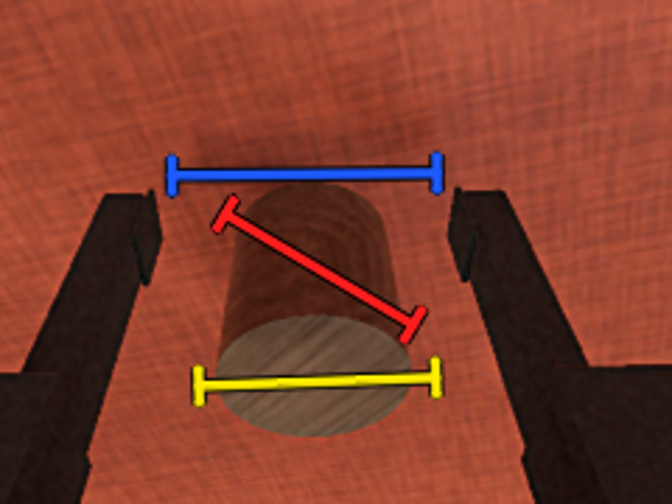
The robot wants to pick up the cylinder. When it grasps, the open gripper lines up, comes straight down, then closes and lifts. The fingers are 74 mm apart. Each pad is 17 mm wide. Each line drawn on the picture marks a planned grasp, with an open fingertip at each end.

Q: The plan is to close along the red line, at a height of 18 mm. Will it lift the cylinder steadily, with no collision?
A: Yes.
